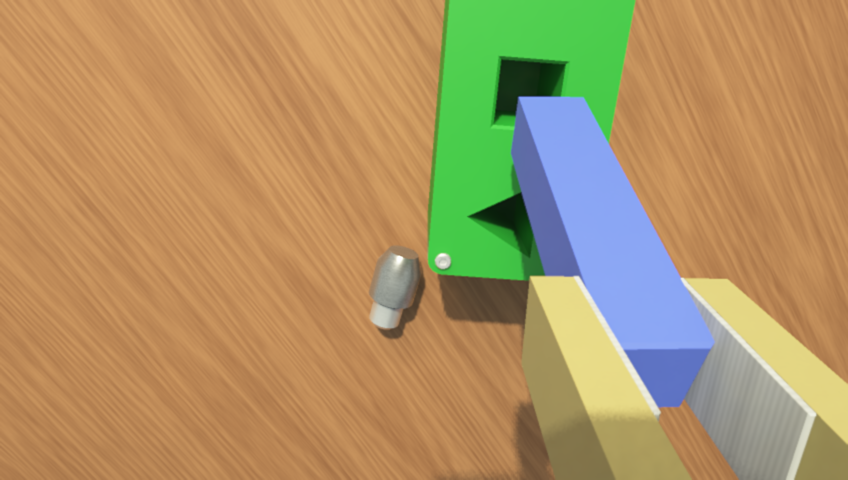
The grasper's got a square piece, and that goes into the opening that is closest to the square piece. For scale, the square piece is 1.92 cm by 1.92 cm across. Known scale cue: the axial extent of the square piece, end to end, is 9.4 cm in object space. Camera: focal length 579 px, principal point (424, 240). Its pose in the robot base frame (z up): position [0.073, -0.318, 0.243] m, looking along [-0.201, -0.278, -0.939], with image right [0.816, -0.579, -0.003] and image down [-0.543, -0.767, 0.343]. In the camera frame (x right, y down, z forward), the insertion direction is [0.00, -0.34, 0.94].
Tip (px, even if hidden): (545, 124)
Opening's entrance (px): (529, 95)
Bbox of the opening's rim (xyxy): [493, 59, 566, 130]
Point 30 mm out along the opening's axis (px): (547, 107)
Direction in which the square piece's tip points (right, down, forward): [-0.04, -0.65, 0.76]
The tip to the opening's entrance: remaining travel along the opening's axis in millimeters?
Unclear when looking along the axis: about 0 to 19 mm. A side view would help.
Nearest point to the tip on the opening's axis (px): (536, 100)
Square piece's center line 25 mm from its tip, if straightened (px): (563, 139)
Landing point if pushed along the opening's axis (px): (537, 118)
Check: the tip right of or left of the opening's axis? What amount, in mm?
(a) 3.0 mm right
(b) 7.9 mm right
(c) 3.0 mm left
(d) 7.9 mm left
a
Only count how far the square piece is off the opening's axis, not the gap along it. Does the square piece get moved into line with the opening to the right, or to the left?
left
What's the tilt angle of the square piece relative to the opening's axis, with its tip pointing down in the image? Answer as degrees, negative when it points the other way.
-20.2
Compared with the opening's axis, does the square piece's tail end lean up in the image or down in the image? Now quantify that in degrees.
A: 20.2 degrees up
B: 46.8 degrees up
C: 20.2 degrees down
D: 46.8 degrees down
C
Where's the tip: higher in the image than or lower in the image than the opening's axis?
Lower
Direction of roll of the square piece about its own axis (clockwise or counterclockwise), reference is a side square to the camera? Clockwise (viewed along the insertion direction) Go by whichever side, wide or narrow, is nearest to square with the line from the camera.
Clockwise
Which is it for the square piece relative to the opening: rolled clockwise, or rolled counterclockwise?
Counterclockwise
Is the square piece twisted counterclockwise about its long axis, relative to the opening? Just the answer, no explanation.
Yes
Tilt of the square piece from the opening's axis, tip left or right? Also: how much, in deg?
2.3 degrees left
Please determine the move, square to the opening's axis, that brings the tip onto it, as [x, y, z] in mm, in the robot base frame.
[1.8, 7.8, 0.0]
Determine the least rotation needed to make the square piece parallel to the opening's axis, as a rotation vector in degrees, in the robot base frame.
[-18, 10, 0]
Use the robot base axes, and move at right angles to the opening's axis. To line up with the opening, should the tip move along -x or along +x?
+x
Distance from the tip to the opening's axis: 8.0 mm
